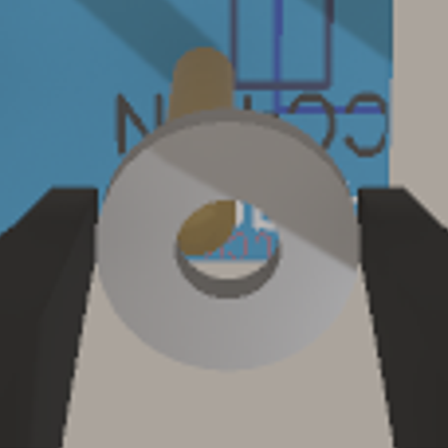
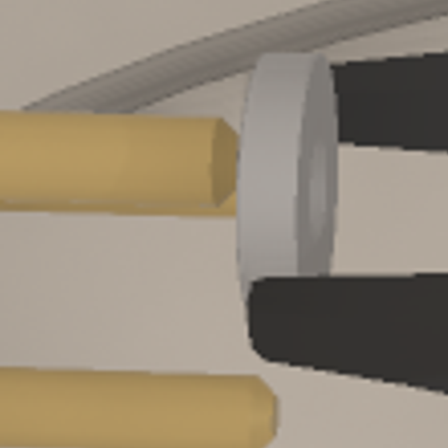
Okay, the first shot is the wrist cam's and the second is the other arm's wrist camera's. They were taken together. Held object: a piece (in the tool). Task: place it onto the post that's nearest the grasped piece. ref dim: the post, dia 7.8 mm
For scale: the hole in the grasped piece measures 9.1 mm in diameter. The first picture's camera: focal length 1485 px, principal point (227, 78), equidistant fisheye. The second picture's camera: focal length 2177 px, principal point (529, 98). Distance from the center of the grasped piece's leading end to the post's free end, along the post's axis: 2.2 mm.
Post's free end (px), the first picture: (193, 222)
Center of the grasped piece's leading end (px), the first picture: (227, 231)
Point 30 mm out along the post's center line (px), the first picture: (184, 359)
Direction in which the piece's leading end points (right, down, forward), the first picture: [0.00, -0.23, 0.97]
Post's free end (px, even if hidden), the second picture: (240, 162)
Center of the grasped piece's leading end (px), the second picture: (260, 187)
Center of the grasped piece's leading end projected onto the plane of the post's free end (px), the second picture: (234, 186)
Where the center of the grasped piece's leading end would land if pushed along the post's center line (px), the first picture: (227, 223)
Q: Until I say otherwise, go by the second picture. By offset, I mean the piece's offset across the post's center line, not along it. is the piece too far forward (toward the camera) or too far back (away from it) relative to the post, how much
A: too far forward, 2.3 mm
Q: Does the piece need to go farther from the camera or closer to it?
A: Farther from the camera, by 2.3 mm.
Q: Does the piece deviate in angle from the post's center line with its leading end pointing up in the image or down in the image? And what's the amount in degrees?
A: 0.0°
